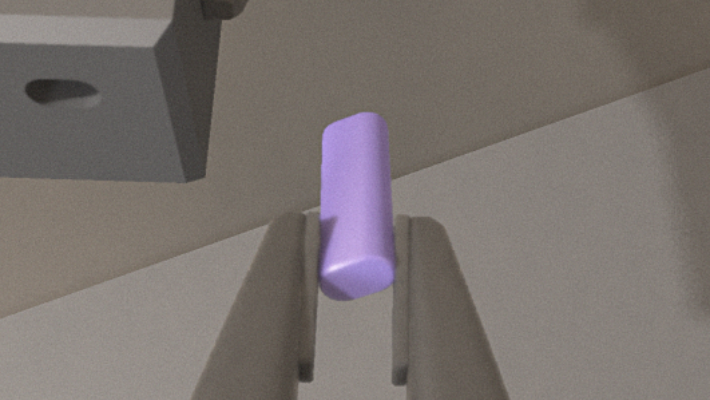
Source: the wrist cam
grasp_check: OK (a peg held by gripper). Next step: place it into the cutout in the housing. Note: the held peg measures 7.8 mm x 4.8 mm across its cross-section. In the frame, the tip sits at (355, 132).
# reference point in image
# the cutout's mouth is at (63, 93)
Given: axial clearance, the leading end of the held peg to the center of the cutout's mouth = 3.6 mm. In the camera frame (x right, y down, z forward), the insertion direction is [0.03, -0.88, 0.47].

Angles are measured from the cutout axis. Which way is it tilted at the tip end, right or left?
right

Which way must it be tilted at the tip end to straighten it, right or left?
left

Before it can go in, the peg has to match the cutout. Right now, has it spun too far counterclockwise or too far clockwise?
counterclockwise

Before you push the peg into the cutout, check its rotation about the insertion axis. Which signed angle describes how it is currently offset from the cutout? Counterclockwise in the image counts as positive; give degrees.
+24°

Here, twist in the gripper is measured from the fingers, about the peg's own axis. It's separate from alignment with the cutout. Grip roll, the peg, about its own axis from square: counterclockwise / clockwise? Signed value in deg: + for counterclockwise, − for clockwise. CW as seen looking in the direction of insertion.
24

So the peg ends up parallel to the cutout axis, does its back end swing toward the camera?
No

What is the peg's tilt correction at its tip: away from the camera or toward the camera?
The tip needs 24° toward the camera.

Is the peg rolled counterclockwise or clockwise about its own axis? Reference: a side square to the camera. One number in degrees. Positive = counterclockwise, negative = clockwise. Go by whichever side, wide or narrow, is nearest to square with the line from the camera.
22
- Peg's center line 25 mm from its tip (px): (357, 274)
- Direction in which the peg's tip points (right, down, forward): [0.00, -0.62, 0.78]
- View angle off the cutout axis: 57°
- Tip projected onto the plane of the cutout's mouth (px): (356, 106)
